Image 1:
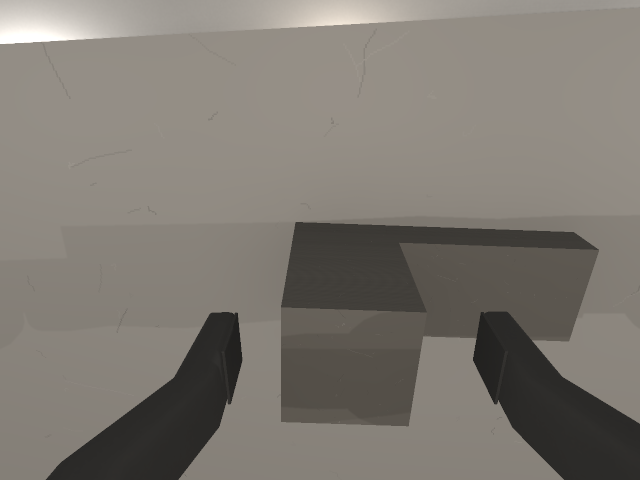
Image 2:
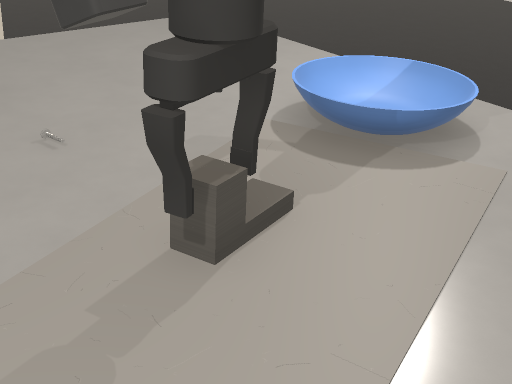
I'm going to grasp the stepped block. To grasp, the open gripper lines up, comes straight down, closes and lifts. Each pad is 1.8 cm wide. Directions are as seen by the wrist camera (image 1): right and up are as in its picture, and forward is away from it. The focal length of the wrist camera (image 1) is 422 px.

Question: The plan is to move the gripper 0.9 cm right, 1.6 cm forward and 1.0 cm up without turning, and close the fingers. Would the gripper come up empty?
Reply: No.
